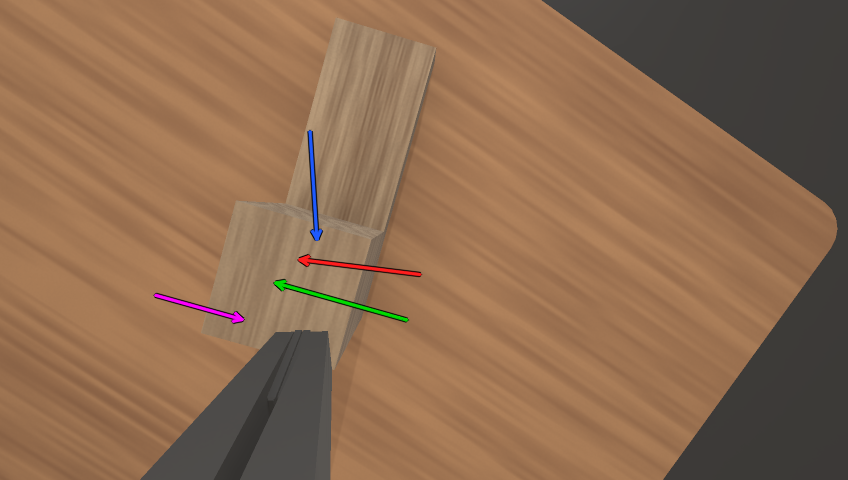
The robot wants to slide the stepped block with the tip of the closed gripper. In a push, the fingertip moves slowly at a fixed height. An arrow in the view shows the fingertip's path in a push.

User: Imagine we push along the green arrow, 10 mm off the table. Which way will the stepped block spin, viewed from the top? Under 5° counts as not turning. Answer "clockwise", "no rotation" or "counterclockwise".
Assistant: clockwise
